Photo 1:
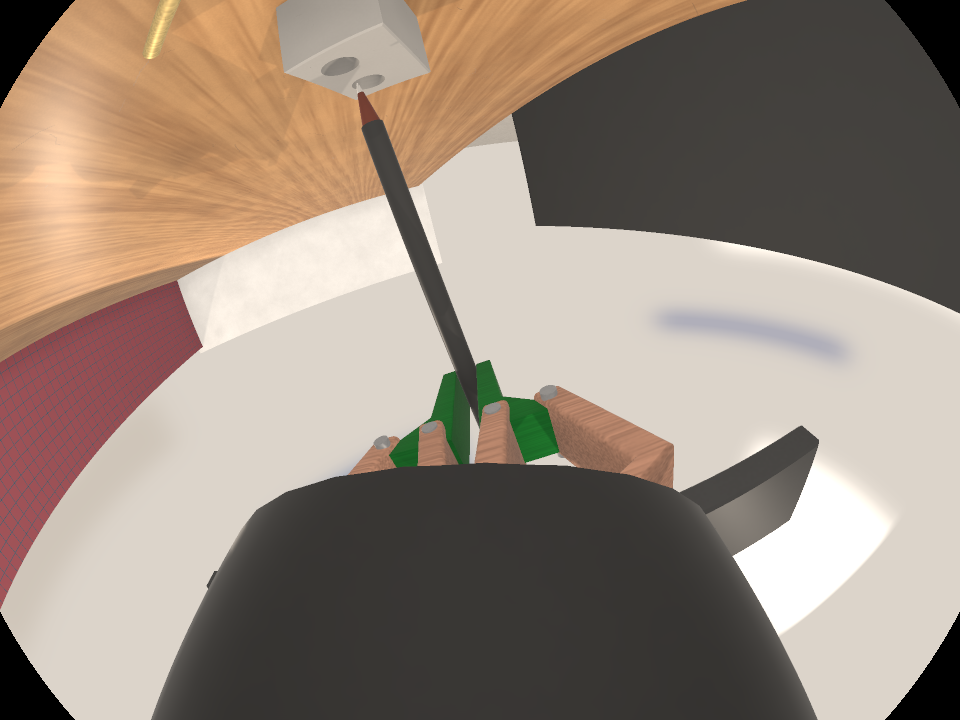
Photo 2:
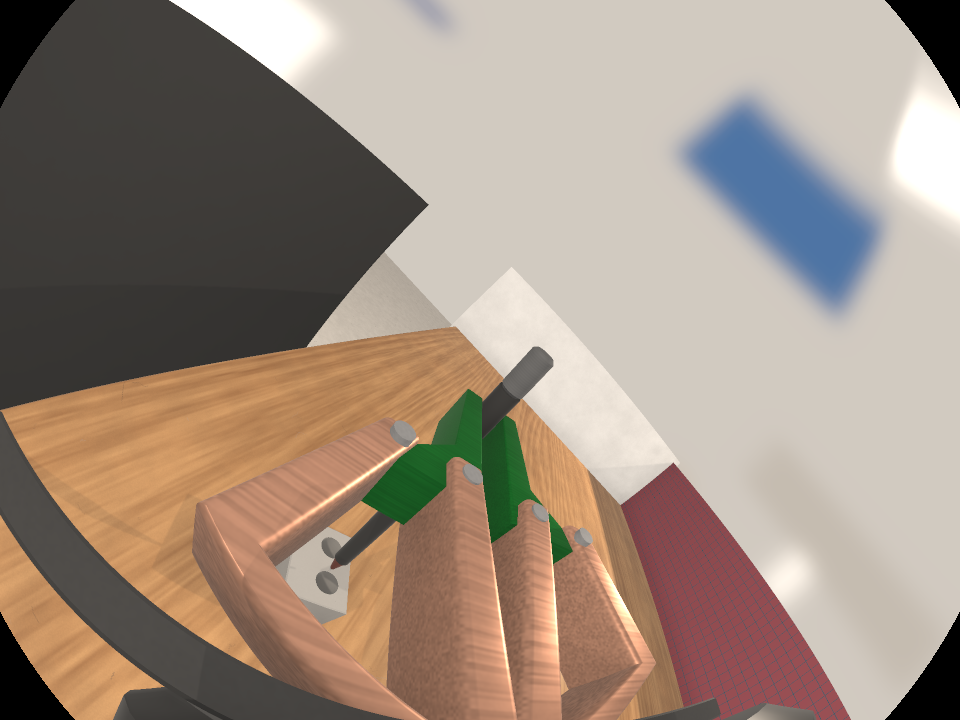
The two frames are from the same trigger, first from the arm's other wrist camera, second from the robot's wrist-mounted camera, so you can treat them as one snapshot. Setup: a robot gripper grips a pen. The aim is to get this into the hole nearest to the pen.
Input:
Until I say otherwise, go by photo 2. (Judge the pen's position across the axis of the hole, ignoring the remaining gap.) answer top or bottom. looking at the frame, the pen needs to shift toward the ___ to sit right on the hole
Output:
bottom
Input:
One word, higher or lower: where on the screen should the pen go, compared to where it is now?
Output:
lower
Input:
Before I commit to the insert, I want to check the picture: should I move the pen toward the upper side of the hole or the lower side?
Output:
Move it toward the lower side in the picture.
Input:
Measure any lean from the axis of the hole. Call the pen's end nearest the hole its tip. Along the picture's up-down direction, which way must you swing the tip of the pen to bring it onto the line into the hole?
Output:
Upward
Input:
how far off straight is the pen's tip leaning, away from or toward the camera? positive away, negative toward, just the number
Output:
+6°
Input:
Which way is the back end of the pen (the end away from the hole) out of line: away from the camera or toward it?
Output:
Toward it
